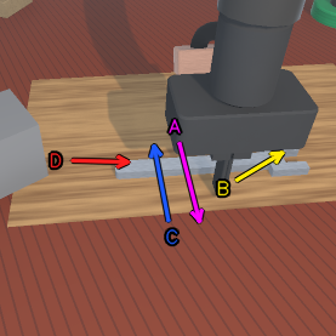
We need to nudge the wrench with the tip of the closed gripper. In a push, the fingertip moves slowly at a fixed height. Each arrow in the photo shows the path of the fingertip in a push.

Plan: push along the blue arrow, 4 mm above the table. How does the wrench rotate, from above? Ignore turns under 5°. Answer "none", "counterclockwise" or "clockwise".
clockwise
